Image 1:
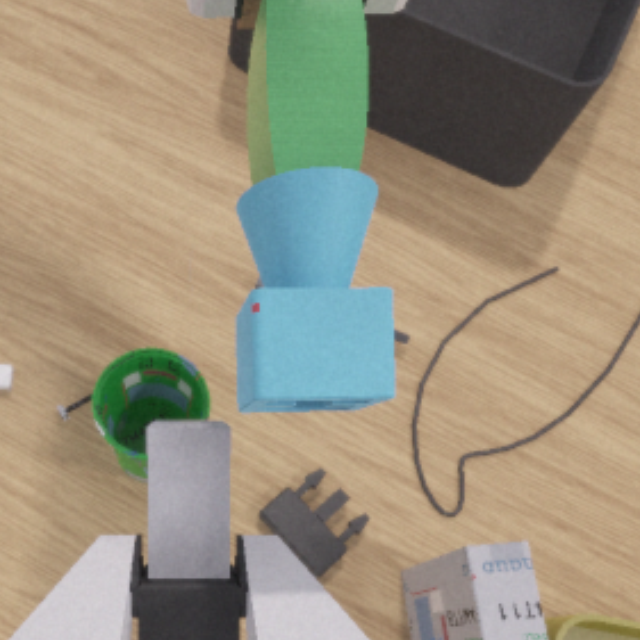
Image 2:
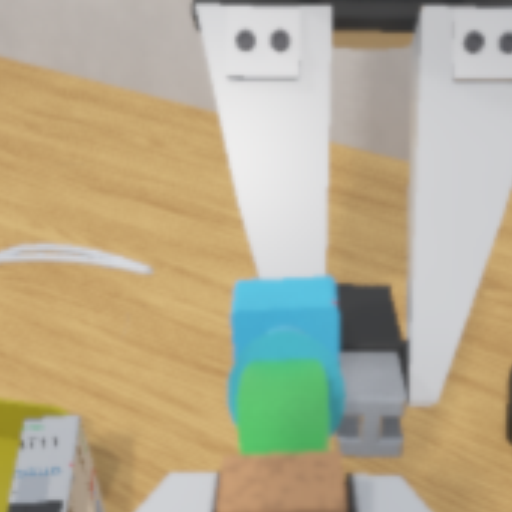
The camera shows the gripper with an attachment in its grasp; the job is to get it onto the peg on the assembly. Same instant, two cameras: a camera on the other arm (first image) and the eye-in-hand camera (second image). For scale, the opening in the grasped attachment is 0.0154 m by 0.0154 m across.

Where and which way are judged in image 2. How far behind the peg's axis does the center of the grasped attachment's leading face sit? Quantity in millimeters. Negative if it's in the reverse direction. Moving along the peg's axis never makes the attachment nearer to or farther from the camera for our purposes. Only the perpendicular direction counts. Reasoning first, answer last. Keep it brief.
Image 2: leading end at x=286, y=323, peg at x=370, y=429
Image 1: leading end at x=310, y=405, peg at x=189, y=421
Let g be the gap along the axis, d the offset away from image 2's camera, and s the offset to the right in image 2
s ≈ -17.1 mm
In image 2 it looks -23.9 mm out along the axis: 0.43 g + 0.9 d + 0.09 s = -23.9
In image 1 it looks 2.4 mm out along the axis: 1.0 g + 0.03 d = 2.4
Solving: g = 3.2 mm, d = -26.4 mm
=> -26.4

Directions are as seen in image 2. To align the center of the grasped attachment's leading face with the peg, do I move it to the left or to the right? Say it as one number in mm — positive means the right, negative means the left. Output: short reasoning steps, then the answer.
Leading end at x=286, y=323, peg at x=370, y=429
Gap along the axis ≈ 3.1 mm
Pushed straight on, it lands at x=287, y=318
Its miss has a component of 79.5 px to the left
Scale that way ≈ 4.65 px/mm
Offset = 79.5 / 4.65 = 17.1 mm
=> 17.1

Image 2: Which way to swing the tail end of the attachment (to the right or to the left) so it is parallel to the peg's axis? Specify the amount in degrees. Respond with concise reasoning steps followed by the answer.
Leading end at x=286, y=323
50 mm back along its center line: x=285, y=453
If it were straight, that would be at x=278, y=423
The difference has a component of 5.4 px to the right
At about 6.19 px/mm, that's 5.4 / 6.19 = 0.9 mm
Its tail end leans asin(0.9 / 50) = 1° that way, so its leading end points to the left
=> left, 1°

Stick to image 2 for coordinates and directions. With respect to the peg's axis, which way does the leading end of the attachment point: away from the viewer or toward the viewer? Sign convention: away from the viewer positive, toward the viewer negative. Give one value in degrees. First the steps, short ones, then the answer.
If it were straight, the attachment would be seen about 19° from end-on
It's seen about 25° from end-on
Its tail end leans 25 - 19 = 6° away from the viewer, so its leading end points toward the viewer
=> -6
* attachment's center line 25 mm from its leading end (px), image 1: x=306, y=244
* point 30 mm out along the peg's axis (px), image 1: x=189, y=258
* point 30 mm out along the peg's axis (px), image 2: x=378, y=495
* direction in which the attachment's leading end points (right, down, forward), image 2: [0.02, -0.51, 0.86]
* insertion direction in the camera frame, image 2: [0.04, -0.41, 0.91]
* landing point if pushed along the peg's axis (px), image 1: x=310, y=426

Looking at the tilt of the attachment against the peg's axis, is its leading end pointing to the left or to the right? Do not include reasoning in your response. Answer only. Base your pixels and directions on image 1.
right

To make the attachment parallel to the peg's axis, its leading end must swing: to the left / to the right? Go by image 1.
left
